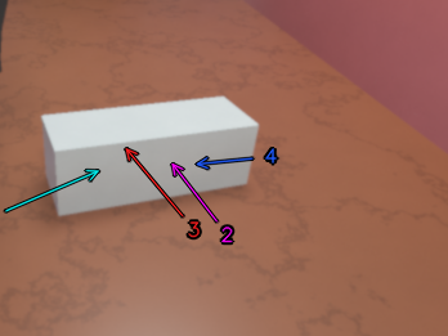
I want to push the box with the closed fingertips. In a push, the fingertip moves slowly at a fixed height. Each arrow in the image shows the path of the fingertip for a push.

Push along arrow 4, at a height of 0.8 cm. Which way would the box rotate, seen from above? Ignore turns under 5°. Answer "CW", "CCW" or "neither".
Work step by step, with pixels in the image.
The push goes from (252, 158) to (197, 164).
In the image, it goes mostly left.
The center of mass is at (148, 151). Projected to the push's height, it's at (146, 171).
The push's line passes through the center of mass.
Pushing left, through the center of mass, slides it with almost no turn.
Answer: neither
